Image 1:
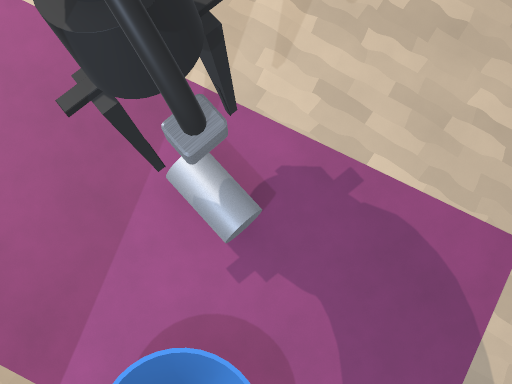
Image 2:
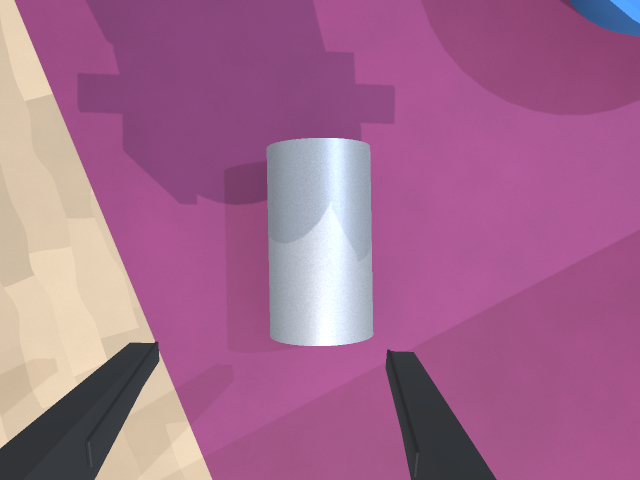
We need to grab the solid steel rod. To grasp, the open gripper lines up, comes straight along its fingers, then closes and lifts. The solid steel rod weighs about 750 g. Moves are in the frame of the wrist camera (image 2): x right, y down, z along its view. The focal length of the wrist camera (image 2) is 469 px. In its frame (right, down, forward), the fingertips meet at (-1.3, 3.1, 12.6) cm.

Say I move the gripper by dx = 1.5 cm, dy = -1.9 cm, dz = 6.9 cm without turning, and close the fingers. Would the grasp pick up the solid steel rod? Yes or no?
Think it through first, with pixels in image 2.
Open fingertips: (251, 266) and (398, 271)
Their height above the table: 1.1 cm
Way in: clear.
The fingers overlap it by 3.1 cm from their tips.
Width at the pads: 4.0 cm
Once gripped, the pads press on it about 5° from head-on.
Weight: about 750 g
Center of mass: (320, 241)
The pads can hold that.
Answer: Yes

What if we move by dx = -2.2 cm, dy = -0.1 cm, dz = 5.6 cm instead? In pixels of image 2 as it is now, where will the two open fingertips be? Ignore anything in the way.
(152, 315) and (309, 320)

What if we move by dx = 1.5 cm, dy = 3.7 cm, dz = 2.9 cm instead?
(236, 443) and (420, 449)

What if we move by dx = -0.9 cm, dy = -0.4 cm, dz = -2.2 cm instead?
(84, 355) and (360, 364)

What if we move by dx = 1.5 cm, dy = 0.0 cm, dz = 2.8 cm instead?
(233, 330) and (419, 337)
